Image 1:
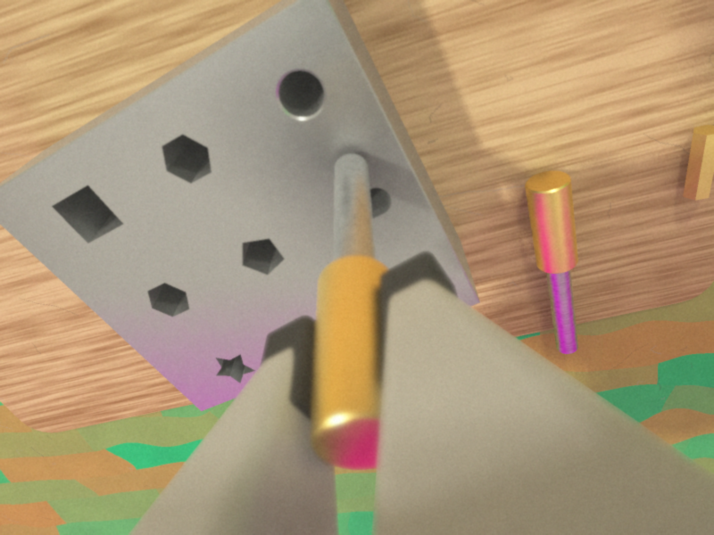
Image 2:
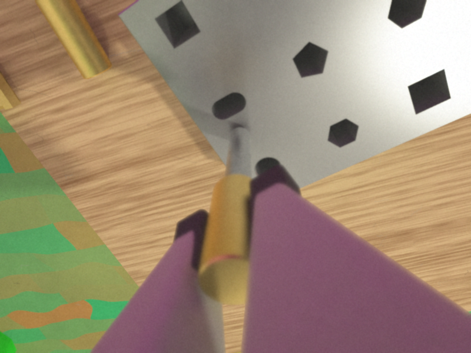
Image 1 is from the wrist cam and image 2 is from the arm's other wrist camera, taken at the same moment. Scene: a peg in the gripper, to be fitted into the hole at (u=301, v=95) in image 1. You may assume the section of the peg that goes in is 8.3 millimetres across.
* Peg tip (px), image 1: [351, 168]
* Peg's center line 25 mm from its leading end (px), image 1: [353, 227]
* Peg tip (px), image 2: [240, 137]
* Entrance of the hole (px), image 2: [268, 168]
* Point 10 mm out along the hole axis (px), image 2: [270, 182]
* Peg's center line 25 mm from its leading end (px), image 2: [238, 166]
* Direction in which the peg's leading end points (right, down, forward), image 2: [0.03, -0.50, 0.87]
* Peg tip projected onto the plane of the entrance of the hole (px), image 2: [240, 134]
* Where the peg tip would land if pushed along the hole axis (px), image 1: [351, 164]
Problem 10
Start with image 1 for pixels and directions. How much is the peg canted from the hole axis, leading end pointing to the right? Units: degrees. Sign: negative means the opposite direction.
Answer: -3
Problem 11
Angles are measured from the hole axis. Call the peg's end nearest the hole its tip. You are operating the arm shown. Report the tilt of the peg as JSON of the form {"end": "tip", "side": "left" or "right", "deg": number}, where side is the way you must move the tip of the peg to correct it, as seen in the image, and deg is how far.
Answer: {"end": "tip", "side": "right", "deg": 3}
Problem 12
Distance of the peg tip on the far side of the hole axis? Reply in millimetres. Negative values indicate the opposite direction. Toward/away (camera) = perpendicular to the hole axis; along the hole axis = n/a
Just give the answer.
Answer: 15
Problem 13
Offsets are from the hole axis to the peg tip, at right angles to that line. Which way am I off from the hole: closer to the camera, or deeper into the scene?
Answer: Deeper into the scene.
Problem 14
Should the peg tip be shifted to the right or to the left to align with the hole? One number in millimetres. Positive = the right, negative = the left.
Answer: -14
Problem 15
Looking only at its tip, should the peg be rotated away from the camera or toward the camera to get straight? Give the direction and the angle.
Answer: Away from the camera, 5°
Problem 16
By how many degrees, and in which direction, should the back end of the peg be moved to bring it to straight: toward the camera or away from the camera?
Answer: 5°, toward the camera
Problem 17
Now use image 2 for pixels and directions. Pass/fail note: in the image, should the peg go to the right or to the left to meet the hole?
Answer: To the right
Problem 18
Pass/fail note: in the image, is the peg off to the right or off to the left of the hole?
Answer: Off to the left
